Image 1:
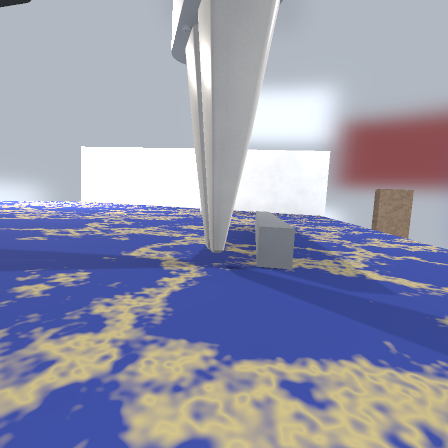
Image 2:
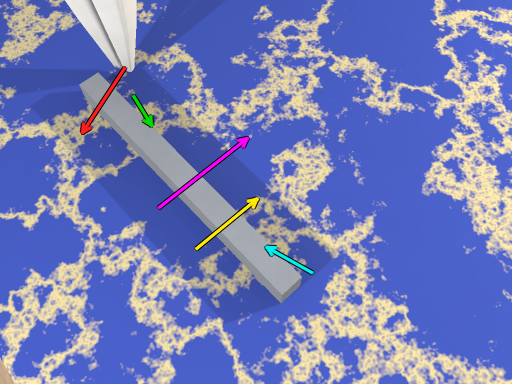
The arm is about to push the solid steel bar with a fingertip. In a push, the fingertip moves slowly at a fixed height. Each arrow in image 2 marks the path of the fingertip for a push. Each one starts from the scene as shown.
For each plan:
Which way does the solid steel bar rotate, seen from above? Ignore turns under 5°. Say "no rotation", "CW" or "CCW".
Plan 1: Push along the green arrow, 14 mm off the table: no rotation
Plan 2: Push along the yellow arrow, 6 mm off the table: CCW
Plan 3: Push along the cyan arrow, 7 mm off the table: no rotation
